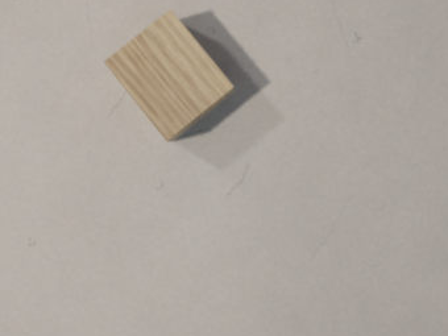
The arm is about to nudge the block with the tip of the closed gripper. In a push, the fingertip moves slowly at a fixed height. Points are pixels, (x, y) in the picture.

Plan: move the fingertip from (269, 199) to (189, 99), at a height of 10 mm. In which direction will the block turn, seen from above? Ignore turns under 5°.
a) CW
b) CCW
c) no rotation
c
